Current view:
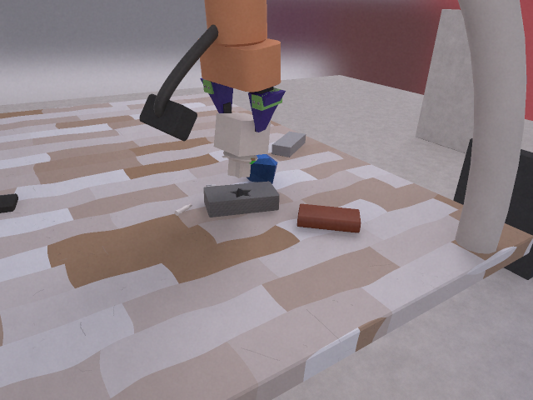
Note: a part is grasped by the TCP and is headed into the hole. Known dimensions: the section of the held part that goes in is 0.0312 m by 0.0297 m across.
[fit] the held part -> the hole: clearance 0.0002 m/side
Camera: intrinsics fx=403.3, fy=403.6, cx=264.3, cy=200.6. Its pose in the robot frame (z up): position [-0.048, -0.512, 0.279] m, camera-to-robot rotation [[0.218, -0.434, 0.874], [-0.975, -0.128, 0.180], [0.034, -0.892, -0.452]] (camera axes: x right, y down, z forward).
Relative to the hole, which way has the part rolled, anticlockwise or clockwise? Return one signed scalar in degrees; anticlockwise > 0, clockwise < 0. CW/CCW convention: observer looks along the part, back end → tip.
24

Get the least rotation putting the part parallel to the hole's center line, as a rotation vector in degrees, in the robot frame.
[-2, -8, 0]

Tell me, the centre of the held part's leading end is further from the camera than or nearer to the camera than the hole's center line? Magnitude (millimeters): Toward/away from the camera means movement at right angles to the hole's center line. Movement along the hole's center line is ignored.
Hard to tell from this view: somewhere between 16.0 mm nearer and 2.0 mm nearer. I'd look again from closer, or from another side.

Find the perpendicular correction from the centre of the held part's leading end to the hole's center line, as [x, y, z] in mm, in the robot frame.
[4.9, -2.5, 0.0]

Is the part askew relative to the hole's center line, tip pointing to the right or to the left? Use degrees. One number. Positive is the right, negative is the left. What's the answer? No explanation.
-4

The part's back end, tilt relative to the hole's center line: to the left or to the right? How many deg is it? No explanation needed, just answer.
4° right

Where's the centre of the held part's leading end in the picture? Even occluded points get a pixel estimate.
(238, 175)

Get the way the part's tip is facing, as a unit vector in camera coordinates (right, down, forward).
[-0.10, 0.94, 0.34]

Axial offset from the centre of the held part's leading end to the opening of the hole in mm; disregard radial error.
28.9 mm

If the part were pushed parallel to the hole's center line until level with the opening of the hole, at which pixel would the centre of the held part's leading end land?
(238, 193)
